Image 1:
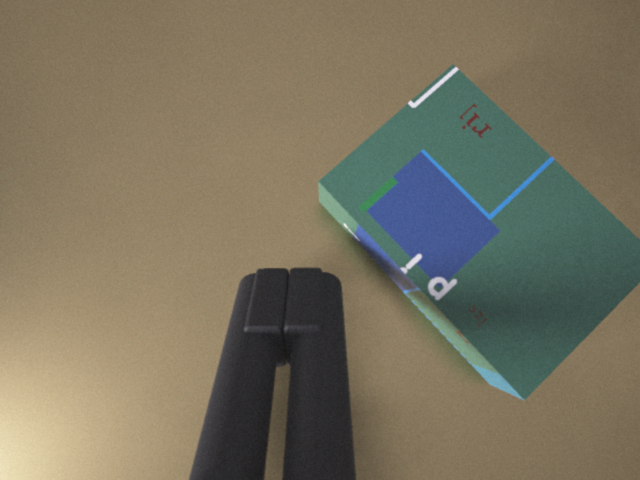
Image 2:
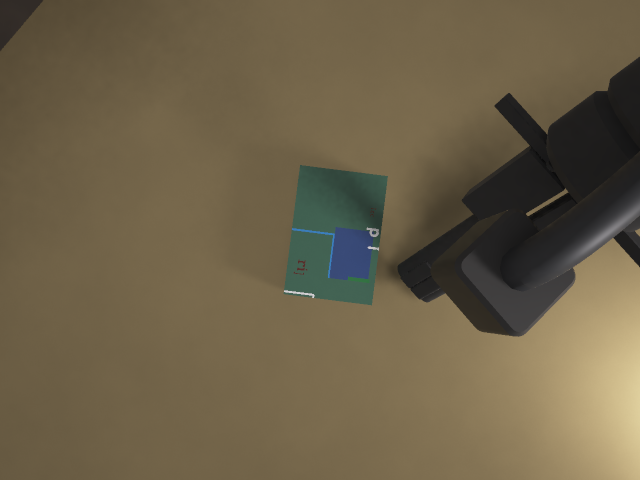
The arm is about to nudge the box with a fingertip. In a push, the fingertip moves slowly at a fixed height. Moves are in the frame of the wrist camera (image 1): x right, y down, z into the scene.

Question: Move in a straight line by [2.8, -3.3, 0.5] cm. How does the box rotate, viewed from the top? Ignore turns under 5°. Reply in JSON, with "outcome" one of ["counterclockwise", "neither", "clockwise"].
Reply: {"outcome": "clockwise"}

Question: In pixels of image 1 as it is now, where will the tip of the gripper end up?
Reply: [380, 178]
